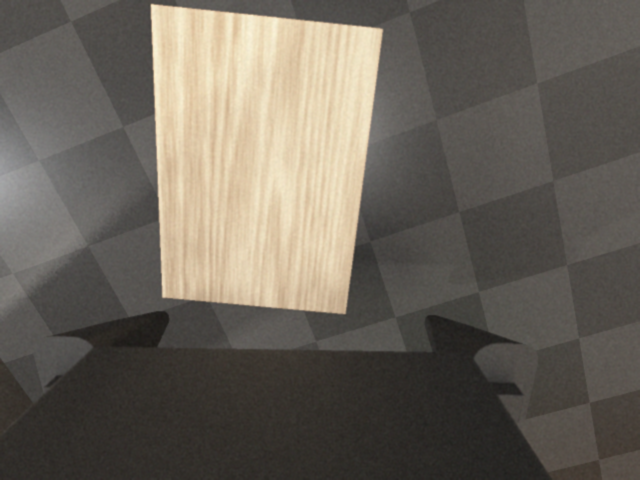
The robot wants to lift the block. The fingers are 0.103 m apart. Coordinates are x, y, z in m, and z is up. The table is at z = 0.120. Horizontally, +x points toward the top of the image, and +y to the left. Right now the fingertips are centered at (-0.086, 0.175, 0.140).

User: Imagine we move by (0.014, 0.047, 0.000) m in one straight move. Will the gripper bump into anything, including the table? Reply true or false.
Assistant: true

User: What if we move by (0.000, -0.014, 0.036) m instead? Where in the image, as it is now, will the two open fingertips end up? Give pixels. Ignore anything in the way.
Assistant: (165, 376) and (501, 382)
